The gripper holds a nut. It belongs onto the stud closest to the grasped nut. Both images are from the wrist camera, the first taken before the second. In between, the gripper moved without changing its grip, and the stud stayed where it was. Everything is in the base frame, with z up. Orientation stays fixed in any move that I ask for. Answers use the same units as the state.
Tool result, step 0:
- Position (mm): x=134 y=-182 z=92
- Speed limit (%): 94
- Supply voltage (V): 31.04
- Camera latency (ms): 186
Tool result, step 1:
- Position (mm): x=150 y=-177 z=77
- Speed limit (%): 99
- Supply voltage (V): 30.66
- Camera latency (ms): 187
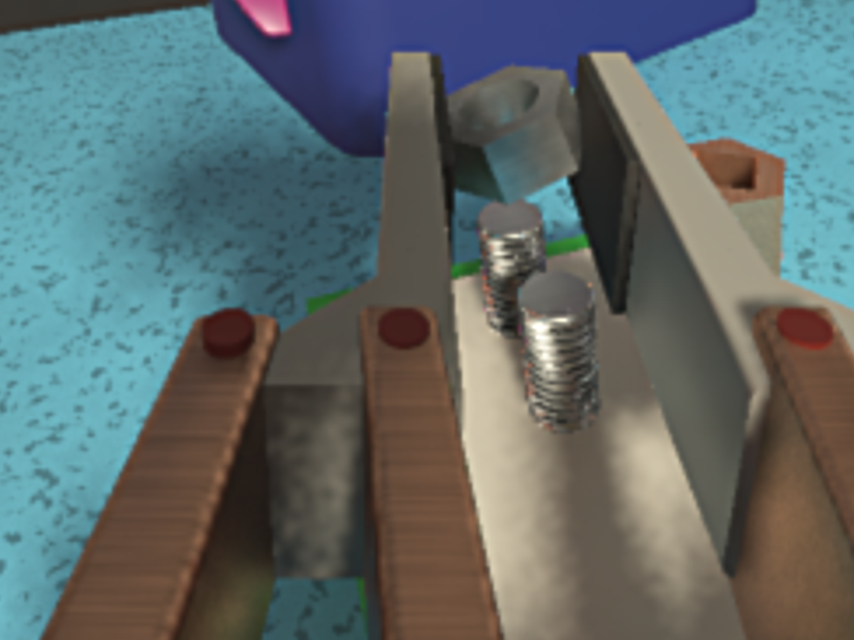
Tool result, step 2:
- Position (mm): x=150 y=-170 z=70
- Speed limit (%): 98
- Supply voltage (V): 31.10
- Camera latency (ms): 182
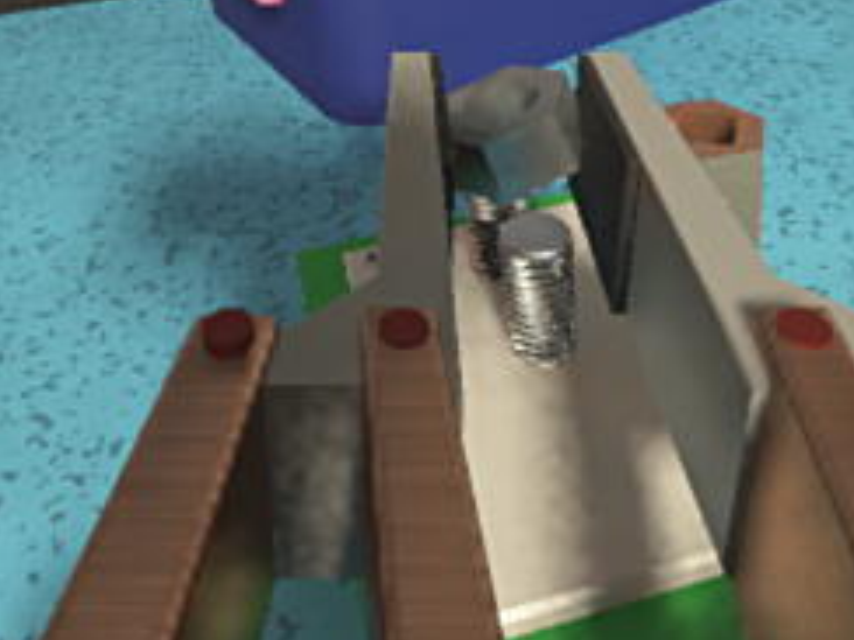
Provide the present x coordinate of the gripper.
150
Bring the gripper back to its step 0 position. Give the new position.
x=134 y=-182 z=92
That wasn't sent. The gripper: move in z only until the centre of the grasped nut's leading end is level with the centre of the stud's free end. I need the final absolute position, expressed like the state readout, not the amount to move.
x=150 y=-170 z=54
